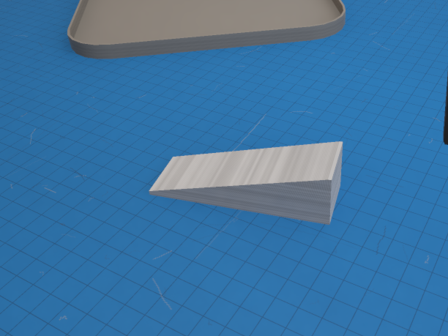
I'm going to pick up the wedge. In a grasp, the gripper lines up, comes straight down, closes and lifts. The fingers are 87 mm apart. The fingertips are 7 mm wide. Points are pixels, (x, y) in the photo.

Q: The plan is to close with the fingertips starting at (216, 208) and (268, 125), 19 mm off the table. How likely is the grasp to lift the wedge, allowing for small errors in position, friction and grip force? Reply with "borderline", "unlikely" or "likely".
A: borderline
